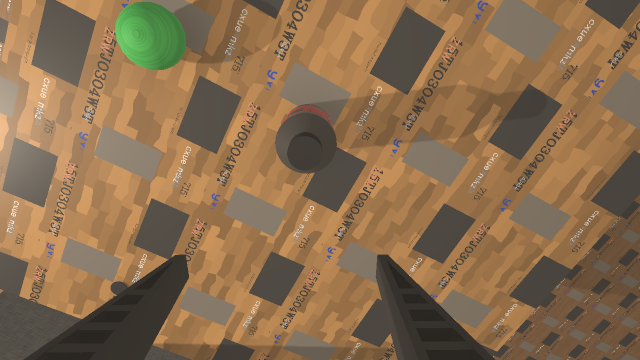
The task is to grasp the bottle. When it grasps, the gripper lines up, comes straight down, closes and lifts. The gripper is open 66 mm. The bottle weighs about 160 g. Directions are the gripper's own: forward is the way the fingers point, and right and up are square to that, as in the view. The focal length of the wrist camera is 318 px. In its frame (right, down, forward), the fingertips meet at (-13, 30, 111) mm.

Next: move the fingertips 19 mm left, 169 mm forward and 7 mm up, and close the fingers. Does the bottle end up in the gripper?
No

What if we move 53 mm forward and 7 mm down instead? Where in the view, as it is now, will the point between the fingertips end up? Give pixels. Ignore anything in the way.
(292, 217)

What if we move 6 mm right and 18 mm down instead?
(300, 308)
